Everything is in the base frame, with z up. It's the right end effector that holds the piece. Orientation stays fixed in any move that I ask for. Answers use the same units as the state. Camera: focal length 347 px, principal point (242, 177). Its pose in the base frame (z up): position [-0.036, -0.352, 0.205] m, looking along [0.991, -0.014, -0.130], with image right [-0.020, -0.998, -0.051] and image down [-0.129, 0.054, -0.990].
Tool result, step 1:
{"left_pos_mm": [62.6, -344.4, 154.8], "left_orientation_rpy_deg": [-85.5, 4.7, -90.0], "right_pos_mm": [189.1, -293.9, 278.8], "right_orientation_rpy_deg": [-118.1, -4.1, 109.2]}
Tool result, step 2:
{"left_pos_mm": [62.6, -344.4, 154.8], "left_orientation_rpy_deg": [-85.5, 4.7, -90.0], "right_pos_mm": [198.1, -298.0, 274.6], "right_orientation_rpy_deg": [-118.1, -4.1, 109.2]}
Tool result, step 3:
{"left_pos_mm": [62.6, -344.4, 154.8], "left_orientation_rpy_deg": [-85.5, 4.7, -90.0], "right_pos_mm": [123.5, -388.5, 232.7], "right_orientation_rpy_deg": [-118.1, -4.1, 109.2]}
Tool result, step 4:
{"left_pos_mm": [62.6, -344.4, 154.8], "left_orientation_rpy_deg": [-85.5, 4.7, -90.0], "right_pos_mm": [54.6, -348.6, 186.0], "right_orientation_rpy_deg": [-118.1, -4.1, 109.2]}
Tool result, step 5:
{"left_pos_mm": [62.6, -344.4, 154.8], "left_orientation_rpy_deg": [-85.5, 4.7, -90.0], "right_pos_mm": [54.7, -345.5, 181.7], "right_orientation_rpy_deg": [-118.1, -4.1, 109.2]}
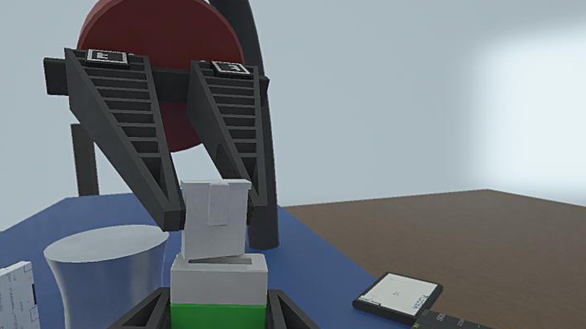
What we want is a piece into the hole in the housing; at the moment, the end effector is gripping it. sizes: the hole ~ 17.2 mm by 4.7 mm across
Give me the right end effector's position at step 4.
[54.6, -348.6, 186.0]

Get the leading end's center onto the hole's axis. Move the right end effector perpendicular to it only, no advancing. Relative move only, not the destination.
[-1.3, -2.1, -0.2]

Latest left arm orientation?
[-85.5, 4.7, -90.0]

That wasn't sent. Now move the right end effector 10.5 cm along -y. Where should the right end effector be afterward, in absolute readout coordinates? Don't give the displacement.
[54.7, -450.5, 181.7]
